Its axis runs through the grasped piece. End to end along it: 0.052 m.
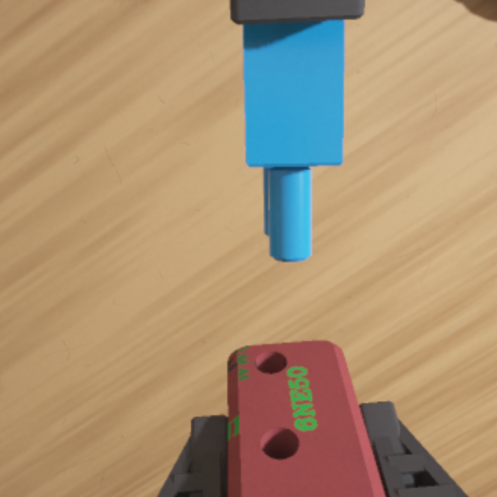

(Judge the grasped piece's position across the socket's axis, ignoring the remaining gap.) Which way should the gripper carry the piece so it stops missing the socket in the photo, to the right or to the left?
It should carry it to the left.
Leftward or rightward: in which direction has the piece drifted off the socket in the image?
Rightward
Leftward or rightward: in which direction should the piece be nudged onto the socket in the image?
Leftward
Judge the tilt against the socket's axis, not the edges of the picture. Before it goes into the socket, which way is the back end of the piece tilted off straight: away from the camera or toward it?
The back end is tilted 20° away from the camera.
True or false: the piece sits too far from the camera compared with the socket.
True
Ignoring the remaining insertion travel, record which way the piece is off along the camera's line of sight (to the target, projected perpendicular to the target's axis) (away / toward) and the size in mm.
Away, 2.2 mm
